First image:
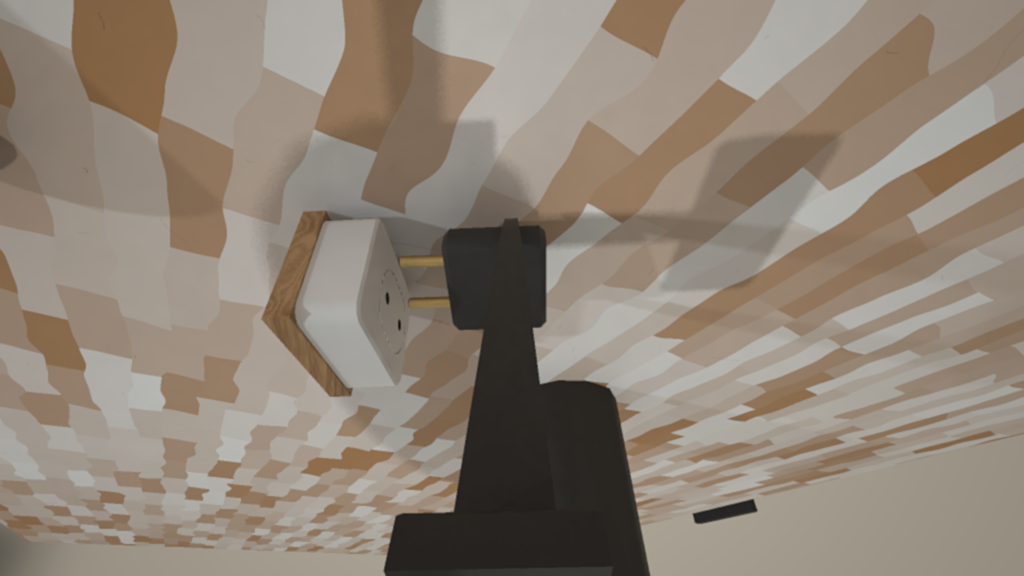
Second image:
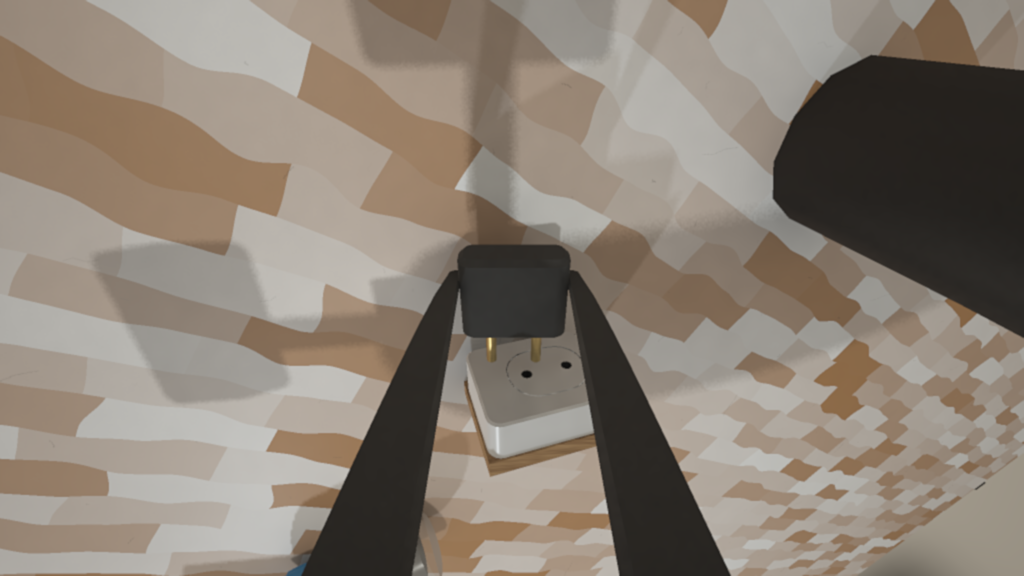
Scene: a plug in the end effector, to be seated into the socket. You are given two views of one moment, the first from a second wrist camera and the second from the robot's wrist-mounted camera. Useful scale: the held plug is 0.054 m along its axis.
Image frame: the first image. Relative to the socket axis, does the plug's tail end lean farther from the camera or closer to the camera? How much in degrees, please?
1° closer
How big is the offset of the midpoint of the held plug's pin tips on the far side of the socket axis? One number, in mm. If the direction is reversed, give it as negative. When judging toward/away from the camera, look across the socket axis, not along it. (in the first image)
-9.9
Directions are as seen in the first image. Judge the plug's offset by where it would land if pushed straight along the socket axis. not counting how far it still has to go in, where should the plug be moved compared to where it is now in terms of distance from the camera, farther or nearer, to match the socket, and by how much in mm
farther, 9.9 mm
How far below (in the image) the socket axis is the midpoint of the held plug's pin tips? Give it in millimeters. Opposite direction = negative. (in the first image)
-11.2
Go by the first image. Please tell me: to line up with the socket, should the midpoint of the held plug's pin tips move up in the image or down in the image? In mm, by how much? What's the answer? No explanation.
11.2 mm down
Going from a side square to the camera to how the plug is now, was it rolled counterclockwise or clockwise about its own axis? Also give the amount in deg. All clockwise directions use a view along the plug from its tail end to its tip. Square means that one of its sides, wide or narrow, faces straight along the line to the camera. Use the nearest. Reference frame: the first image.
33° counterclockwise
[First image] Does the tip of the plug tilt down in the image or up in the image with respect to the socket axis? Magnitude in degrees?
1° up
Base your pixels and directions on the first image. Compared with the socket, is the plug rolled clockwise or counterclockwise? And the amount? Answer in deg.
18° clockwise
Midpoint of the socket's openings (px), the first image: [393, 312]
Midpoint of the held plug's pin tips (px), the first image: [404, 283]
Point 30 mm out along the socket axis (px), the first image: [467, 308]
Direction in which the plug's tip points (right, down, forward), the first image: [-1.00, 0.04, 0.02]
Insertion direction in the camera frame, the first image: [-1.00, 0.05, 0.01]
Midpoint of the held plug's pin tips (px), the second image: [513, 359]
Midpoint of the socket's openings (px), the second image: [546, 369]
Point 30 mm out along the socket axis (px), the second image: [549, 316]
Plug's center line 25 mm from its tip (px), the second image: [513, 314]
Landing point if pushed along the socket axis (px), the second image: [513, 372]
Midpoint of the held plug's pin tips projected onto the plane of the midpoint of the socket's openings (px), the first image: [385, 284]
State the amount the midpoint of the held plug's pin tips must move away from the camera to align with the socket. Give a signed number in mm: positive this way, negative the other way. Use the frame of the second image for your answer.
2.5
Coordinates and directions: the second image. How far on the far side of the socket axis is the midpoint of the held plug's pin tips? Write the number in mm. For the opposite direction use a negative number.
-2.5
